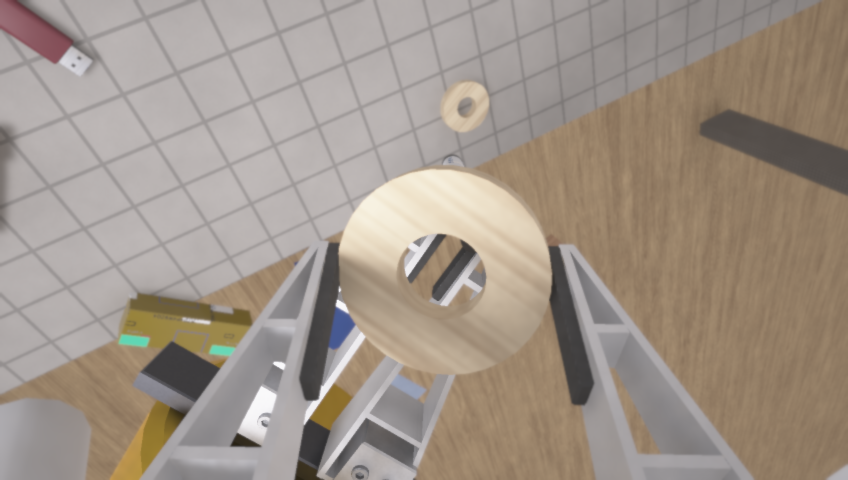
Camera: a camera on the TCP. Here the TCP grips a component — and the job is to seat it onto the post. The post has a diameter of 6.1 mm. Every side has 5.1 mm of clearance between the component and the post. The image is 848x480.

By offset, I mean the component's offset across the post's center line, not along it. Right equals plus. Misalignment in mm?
-7 mm
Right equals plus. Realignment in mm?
7 mm
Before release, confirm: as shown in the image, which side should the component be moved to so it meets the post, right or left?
Right
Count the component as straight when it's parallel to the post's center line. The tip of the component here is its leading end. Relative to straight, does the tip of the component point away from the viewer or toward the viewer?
away
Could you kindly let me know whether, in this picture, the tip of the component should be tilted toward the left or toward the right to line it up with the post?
The tip should be tilted toward the left.
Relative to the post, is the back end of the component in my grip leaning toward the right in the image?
No
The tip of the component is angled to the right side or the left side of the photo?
It is angled to the right side.
